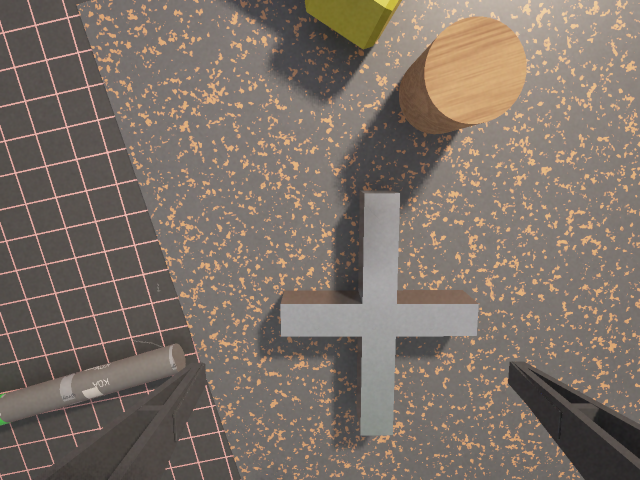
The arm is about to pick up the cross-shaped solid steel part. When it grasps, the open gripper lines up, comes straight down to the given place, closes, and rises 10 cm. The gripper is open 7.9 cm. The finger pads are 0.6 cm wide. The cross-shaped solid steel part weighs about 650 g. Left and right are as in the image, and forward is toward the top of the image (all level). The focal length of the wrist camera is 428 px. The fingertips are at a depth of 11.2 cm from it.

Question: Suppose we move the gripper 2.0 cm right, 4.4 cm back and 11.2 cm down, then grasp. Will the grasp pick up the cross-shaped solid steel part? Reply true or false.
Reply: true

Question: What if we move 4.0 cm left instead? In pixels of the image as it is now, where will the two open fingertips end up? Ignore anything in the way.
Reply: (50, 373) and (353, 372)

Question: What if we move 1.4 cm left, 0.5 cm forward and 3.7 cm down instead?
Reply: (193, 309) and (422, 308)
